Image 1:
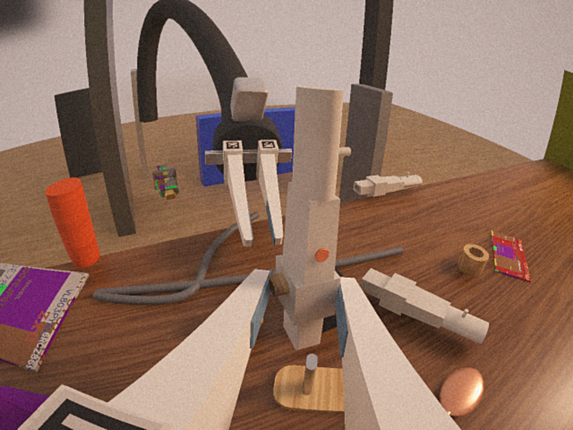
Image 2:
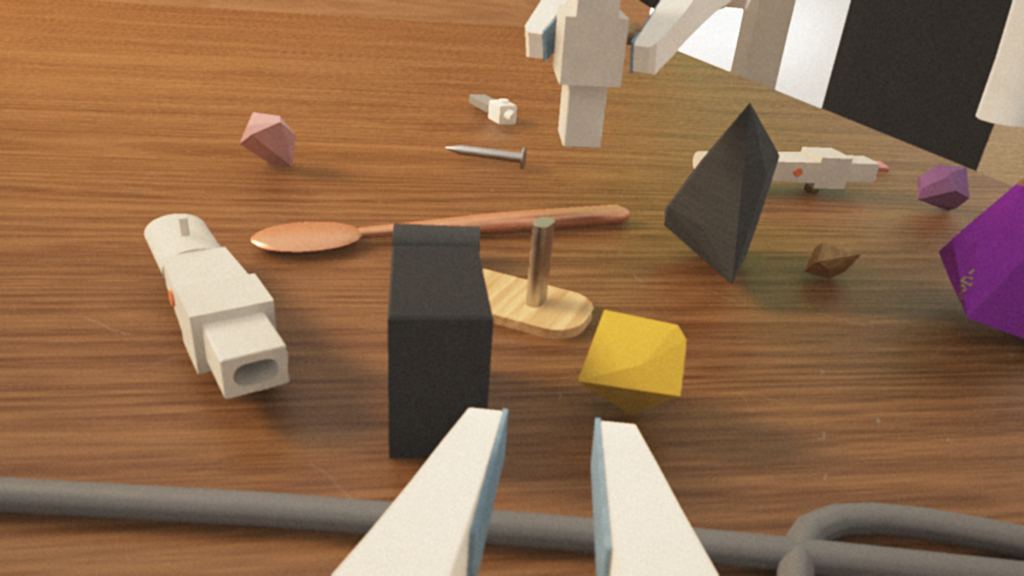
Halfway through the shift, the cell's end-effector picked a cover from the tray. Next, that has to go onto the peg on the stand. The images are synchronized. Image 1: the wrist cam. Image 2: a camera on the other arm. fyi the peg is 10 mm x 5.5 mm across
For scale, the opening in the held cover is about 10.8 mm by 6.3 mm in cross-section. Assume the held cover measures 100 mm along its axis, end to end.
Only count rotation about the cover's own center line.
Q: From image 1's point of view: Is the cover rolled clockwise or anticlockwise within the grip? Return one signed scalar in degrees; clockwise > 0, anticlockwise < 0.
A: -27
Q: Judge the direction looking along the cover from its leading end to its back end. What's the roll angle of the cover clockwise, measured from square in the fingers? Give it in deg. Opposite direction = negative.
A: +27
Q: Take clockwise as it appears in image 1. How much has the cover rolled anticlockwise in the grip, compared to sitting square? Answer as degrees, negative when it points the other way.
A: +27
